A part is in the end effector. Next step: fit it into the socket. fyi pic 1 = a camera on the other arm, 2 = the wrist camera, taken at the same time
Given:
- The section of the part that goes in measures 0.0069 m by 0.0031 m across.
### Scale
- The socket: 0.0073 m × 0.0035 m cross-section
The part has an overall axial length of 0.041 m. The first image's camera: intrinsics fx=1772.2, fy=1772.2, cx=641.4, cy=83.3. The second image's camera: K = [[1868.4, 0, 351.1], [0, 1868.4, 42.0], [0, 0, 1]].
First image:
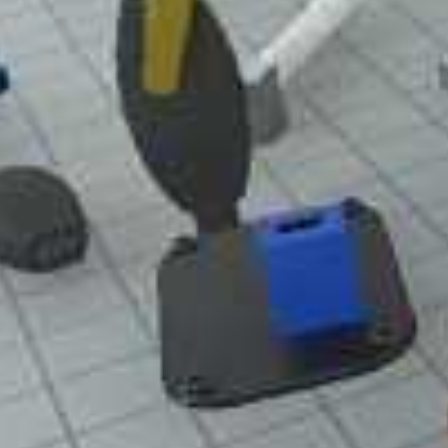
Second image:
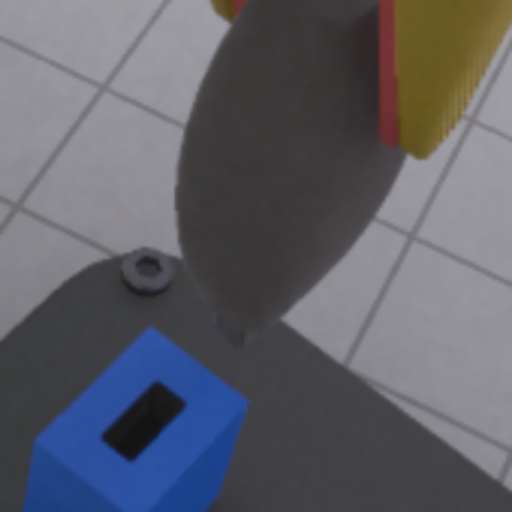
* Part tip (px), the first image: (220, 227)
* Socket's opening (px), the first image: (299, 225)
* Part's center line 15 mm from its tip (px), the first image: (197, 145)
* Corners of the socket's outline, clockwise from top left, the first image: (276, 225), (321, 215), (323, 224), (278, 234)
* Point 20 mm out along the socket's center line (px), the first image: (275, 113)
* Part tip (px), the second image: (251, 316)
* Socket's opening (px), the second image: (144, 420)
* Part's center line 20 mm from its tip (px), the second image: (293, 165)
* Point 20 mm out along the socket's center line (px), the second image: (178, 282)
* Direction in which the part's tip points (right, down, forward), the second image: [-0.20, 0.68, 0.71]
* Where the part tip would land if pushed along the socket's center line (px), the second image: (246, 331)
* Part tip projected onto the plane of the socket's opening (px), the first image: (223, 239)
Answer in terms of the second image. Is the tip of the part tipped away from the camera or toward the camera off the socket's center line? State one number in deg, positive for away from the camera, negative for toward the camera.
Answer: -2
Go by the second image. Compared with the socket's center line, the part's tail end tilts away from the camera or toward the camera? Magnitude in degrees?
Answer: 2 deg away
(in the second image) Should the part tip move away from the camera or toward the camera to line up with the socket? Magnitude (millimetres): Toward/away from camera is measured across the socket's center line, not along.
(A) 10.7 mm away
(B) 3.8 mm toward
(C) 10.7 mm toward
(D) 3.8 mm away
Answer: C
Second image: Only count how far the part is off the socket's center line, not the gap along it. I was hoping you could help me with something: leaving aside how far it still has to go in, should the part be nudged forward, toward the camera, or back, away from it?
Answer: forward
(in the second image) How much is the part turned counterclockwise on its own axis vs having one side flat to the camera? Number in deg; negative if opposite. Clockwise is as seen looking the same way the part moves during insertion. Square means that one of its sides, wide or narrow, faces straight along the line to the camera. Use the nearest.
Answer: -27
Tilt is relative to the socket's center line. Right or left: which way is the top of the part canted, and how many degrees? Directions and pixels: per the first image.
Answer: Left, 2 degrees
